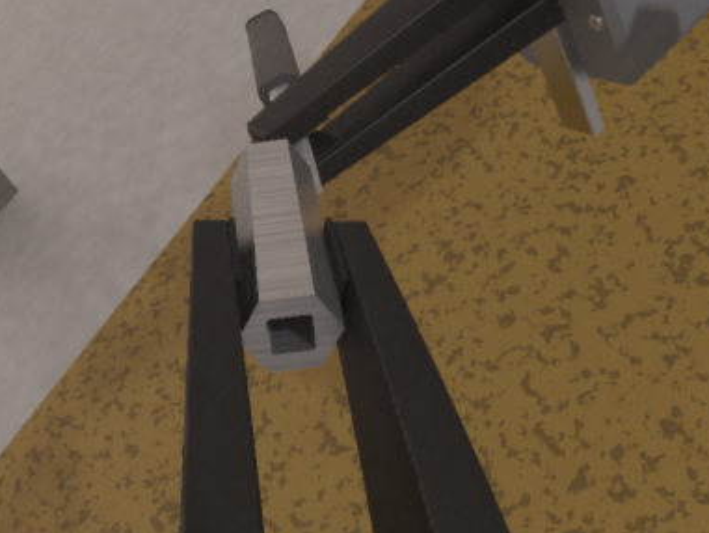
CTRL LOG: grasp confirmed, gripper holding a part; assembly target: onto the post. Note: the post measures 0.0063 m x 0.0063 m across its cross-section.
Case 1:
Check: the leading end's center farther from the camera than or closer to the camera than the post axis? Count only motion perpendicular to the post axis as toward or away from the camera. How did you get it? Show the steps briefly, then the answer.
Leading end at [270, 171], post at [304, 187]
Gap along the axis ≈ 21.9 mm
Pushed straight on, it lands at [263, 127]
Its miss has a component of 67.0 px closer to the camera
Scale that way ≈ 4.03 px/mm
Offset = 67.0 / 4.03 = 16.6 mm
Answer: closer
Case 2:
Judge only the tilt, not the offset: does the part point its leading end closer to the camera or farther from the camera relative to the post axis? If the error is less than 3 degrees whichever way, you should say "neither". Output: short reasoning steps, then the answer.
If it were straight, the part would be seen about 27° from end-on
It's seen about 28° from end-on
Its tail end leans 28 - 27 = 1° farther from the camera, so its leading end points closer to the camera
Answer: neither
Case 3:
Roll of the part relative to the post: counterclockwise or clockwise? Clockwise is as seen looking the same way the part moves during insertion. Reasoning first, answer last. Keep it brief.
Across its leading end, its midline runs from [233, 176] to [308, 167]
Matched to the post, that would run from [238, 188] to [303, 154]
So it's rolled about 22° clockwise
Answer: clockwise
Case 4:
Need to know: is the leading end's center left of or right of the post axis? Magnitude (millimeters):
left, 6.4 mm
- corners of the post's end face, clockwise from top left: [286, 183], [310, 170], [323, 191], [299, 204]
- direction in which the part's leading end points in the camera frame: [0.04, -0.58, 0.81]
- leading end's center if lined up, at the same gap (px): [316, 237]
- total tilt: 1 degree
